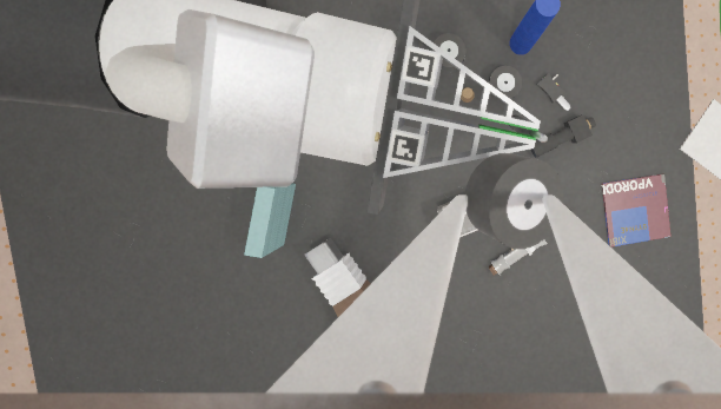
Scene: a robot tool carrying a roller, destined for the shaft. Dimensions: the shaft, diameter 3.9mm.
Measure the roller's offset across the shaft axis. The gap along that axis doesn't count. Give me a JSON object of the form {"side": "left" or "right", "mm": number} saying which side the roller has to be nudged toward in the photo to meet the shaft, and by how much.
{"side": "right", "mm": 22}

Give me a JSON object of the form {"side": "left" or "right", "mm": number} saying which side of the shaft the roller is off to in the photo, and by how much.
{"side": "left", "mm": 22}

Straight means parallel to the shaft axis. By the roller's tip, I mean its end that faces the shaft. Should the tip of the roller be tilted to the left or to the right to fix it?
The tip should be tilted to the right.

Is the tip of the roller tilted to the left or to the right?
The tip is tilted to the left.

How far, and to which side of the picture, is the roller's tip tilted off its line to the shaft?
28° to the left

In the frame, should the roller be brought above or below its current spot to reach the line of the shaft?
Above
